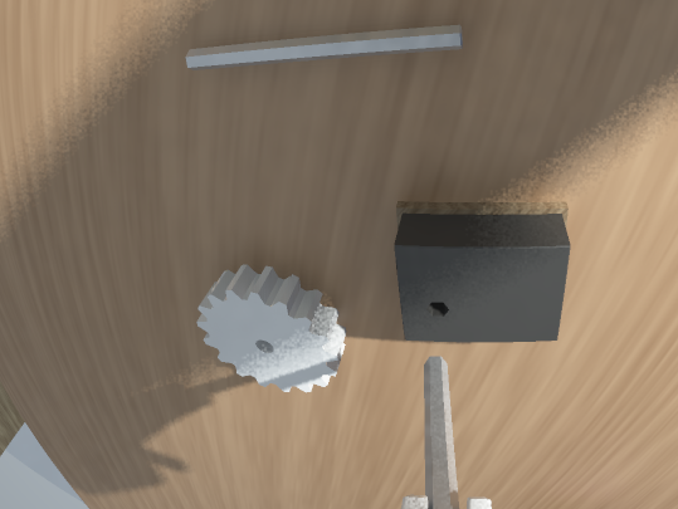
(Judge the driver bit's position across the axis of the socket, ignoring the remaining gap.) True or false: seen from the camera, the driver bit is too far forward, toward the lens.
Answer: False
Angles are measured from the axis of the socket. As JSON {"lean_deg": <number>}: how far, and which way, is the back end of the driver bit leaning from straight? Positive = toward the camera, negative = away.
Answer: {"lean_deg": 14}
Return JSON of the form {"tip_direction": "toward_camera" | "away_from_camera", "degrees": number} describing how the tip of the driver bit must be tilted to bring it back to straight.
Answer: {"tip_direction": "toward_camera", "degrees": 14}
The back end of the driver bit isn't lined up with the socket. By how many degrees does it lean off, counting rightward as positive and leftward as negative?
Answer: +4°
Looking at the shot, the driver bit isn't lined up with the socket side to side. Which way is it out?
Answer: Right
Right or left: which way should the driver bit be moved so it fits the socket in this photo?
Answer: left
